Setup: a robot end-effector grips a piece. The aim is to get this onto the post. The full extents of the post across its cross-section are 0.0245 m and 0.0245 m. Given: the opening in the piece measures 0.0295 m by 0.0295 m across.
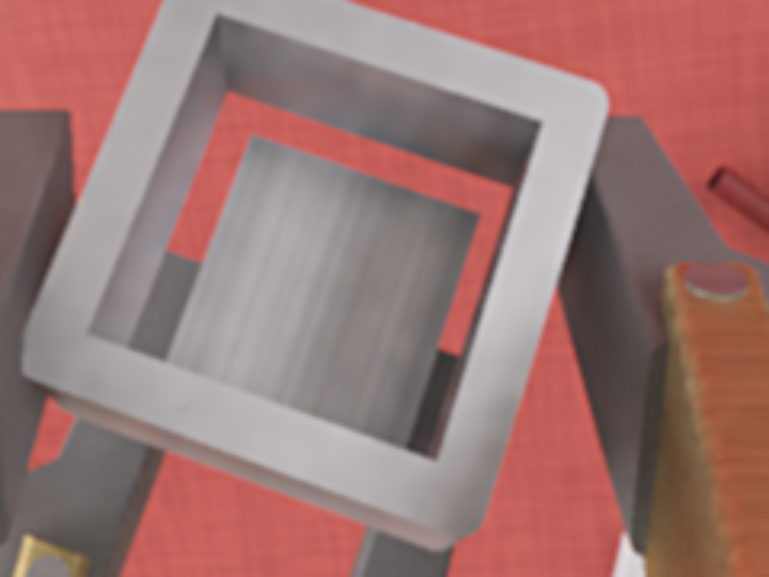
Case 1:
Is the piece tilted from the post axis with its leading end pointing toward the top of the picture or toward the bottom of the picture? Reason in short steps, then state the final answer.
Leading end at [318, 279]
20 mm back along its center line: [320, 228]
If it were straight, that would be at [320, 246]
The difference has a component of 18.2 px toward the top of the picture
At about 12.03 px/mm, that's 18.2 / 12.03 = 1.5 mm
Its rear end leans asin(1.5 / 20) = 4° that way, so its leading end points toward the bottom of the picture
Answer: down

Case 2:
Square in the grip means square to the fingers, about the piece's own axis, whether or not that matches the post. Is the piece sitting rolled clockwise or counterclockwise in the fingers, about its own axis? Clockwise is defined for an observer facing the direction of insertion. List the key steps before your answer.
Across its leading end, its midline runs from [128, 212] to [515, 349]
Square in the fingers, that would run from [113, 277] to [523, 282]
So it's rolled about 19° clockwise
Answer: clockwise

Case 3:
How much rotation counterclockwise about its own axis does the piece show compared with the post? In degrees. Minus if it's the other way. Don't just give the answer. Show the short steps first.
Across its leading end, its midline runs from [128, 212] to [515, 349]
Matched to the post, that would run from [128, 212] to [515, 349]
So it's rolled about 0°
Answer: 0

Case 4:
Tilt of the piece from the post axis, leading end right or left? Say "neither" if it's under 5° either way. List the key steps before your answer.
Leading end at [318, 279]
20 mm back along its center line: [320, 228]
If it were straight, that would be at [320, 246]
The difference has a component of 0.5 px right
At about 12.07 px/mm, that's 0.5 / 12.07 = 0.0 mm
Its rear end leans asin(0.0 / 20) = 0° that way
Answer: neither
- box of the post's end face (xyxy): [164, 133, 481, 453]
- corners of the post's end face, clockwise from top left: [251, 133], [481, 213], [404, 453], [164, 365]
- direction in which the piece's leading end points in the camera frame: [0.01, 0.37, 0.93]

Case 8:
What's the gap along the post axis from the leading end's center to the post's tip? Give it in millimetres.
Unclear from nearly end-on: about 0 to 14 mm. A side view would help.
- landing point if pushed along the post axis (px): [318, 287]
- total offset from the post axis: 0.7 mm
